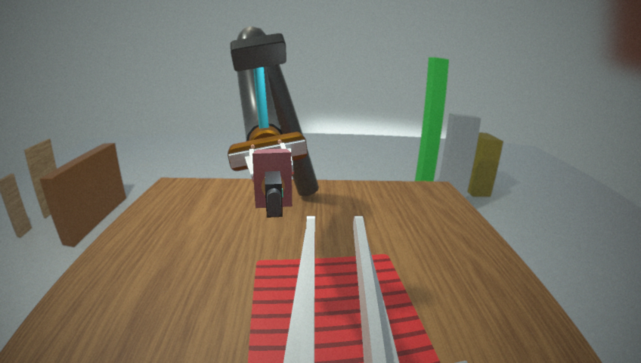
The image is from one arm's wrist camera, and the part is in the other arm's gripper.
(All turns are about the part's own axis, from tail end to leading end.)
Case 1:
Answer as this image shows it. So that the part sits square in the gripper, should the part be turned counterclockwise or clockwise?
counterclockwise
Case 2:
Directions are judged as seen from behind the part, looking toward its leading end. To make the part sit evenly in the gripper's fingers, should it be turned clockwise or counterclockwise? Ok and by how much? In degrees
clockwise, 8 deg
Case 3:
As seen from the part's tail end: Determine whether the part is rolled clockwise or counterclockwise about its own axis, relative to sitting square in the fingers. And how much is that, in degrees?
counterclockwise, 8 deg
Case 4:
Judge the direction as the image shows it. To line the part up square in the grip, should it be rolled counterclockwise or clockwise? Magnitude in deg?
counterclockwise, 8 deg
